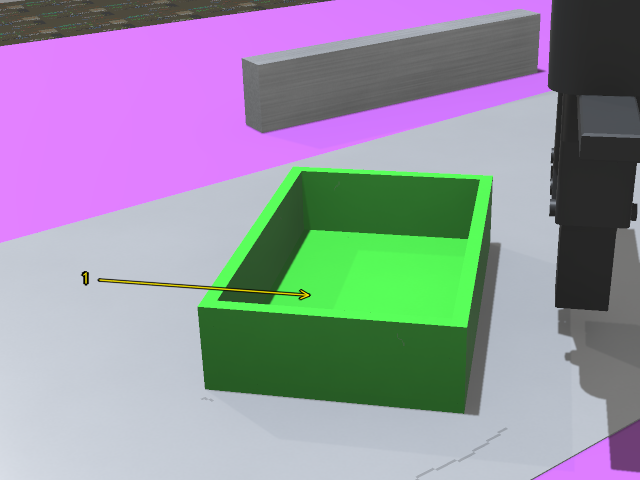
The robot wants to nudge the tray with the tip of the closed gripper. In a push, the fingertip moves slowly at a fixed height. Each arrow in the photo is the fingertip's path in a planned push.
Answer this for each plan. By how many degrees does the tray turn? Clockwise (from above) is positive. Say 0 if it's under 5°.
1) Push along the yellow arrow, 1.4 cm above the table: -13
